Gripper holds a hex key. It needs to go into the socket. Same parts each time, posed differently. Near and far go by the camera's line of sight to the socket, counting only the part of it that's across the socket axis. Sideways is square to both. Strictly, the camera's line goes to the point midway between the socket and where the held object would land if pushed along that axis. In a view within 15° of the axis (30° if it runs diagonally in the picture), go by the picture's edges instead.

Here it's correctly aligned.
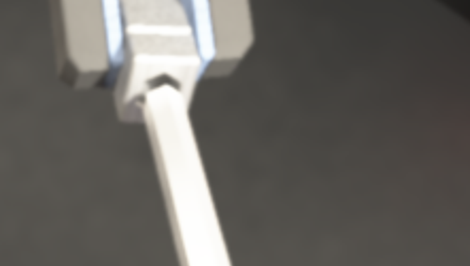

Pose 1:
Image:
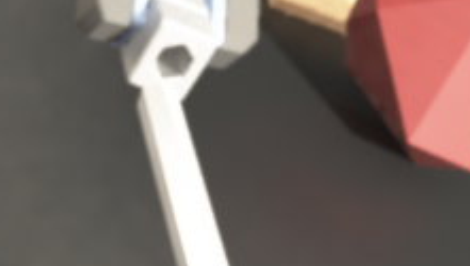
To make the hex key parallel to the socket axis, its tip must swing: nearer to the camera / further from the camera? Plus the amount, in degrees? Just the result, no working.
0°

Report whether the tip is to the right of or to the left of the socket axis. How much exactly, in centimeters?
0.3 cm left

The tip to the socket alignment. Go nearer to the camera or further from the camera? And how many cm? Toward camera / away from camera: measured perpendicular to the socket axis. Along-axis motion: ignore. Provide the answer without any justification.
0.2 cm further

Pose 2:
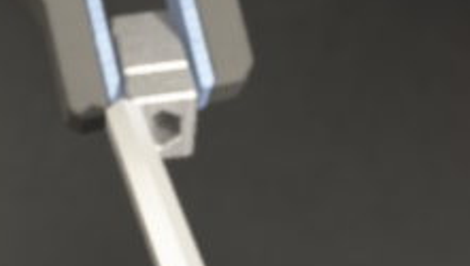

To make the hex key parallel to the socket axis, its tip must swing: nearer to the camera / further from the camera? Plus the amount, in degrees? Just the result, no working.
0°

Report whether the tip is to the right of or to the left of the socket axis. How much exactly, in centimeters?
0.5 cm left

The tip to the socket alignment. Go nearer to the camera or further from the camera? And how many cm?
0.5 cm further

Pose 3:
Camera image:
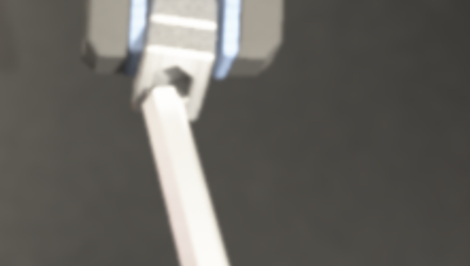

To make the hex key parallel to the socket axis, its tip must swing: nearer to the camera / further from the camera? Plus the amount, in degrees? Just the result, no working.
1° nearer

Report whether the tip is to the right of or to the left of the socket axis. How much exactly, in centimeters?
0.1 cm left

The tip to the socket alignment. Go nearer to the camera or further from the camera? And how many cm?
0.1 cm nearer

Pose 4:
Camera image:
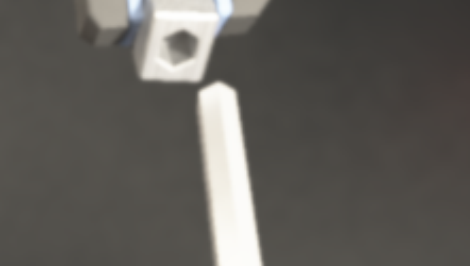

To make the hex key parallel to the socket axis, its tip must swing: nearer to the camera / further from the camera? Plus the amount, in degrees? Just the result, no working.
3° nearer

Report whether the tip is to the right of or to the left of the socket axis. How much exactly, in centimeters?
0.3 cm right

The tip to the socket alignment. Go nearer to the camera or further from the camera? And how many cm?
0.3 cm nearer

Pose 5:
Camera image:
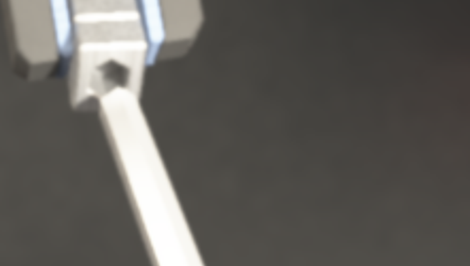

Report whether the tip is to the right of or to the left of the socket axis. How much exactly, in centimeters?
0.0 cm

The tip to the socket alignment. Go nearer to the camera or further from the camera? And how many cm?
0.1 cm nearer

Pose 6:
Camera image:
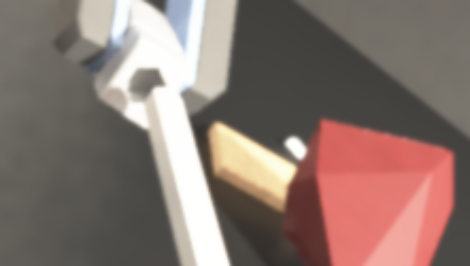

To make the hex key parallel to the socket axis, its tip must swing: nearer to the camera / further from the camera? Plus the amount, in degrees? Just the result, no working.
9° further

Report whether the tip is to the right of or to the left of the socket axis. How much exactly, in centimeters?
0.1 cm right

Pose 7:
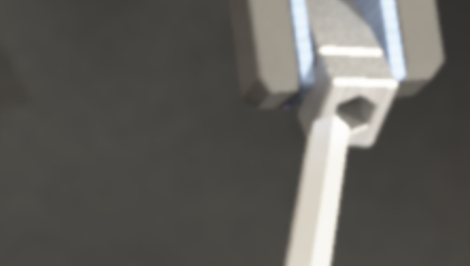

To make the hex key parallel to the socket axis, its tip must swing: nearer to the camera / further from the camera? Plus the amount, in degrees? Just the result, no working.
13° nearer

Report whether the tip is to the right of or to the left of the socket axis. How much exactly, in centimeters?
0.3 cm left
